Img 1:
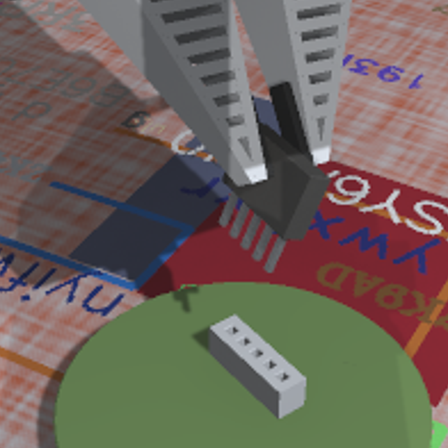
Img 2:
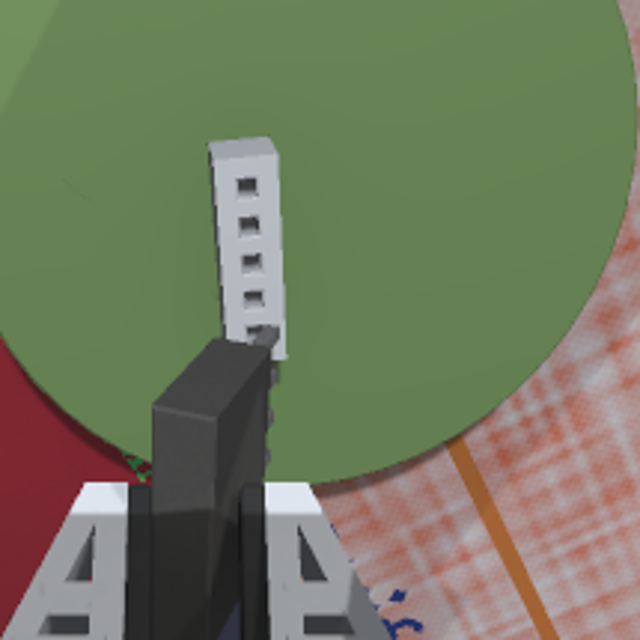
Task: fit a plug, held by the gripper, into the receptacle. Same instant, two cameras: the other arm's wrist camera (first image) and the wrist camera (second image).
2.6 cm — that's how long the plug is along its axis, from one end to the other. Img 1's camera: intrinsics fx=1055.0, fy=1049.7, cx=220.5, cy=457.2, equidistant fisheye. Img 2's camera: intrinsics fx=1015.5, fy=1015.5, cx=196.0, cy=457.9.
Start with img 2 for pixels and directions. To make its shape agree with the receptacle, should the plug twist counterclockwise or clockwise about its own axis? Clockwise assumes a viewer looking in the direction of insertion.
Counterclockwise
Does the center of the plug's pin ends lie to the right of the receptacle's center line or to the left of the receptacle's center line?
Left
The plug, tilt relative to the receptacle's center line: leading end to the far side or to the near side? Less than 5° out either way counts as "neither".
Far side
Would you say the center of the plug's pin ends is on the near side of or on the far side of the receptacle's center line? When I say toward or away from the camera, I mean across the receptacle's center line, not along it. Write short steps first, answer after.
Img 2: leading end at (267, 414), receptacle at (251, 265)
Img 1: leading end at (244, 246), receptacle at (256, 352)
Let g be the gap along the axis, d the offset away from img 2's camera, and s the offset to the right in img 2
s ≈ -3.3 mm
In img 2 it looks 16.4 mm out along the axis: 0.35 g + 0.94 d + 0.03 s = 16.4
In img 1 it looks 24.7 mm out along the axis: 0.71 g + 0.44 d - 0.54 s = 24.7
Solving: g = 27.8 mm, d = 7.2 mm
=> Far side
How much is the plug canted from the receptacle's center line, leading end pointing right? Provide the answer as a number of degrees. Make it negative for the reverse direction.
24
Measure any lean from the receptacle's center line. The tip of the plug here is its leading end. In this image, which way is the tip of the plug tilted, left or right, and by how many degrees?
Right, 24 degrees
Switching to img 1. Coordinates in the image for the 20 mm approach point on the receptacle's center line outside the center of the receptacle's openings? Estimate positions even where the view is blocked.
(258, 291)
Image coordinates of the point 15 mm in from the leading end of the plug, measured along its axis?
(268, 192)
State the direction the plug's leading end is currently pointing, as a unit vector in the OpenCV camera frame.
[-0.36, 0.75, 0.56]
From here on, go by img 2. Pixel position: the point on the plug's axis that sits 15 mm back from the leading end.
(222, 478)
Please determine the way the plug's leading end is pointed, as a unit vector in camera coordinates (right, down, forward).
[0.36, -0.47, 0.81]
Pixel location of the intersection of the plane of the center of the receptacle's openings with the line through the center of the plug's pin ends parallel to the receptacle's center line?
(242, 320)
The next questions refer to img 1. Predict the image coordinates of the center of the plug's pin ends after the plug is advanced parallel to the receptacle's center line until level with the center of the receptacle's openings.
(243, 332)
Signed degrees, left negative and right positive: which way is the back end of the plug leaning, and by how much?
+20°
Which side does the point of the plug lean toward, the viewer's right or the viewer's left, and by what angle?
The viewer's left, 20°
